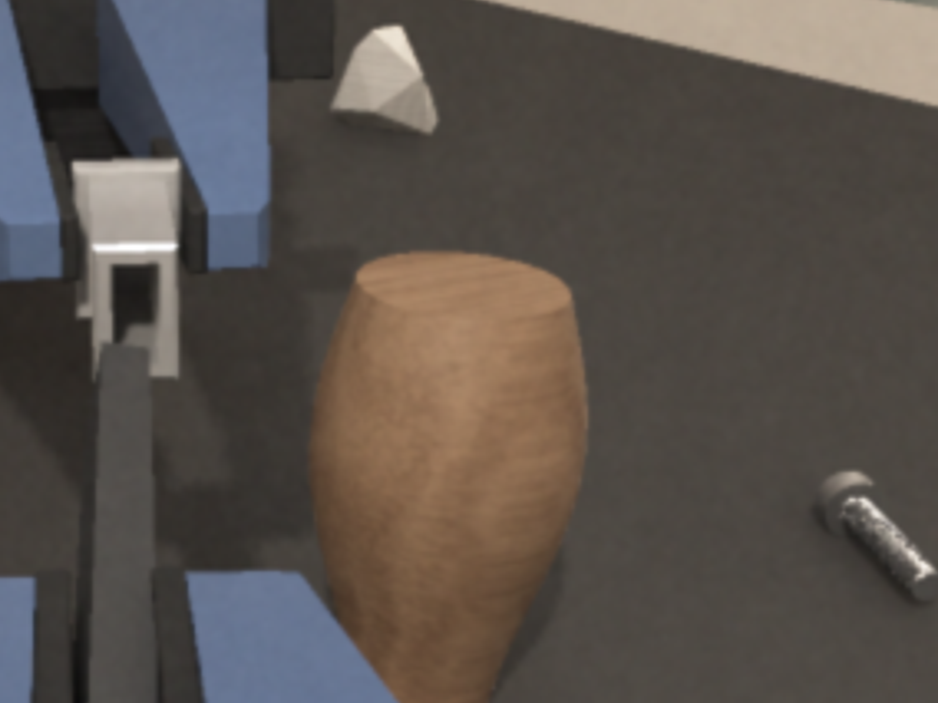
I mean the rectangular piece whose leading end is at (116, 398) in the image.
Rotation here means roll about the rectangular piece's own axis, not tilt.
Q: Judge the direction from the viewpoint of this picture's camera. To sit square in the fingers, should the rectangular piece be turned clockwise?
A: no
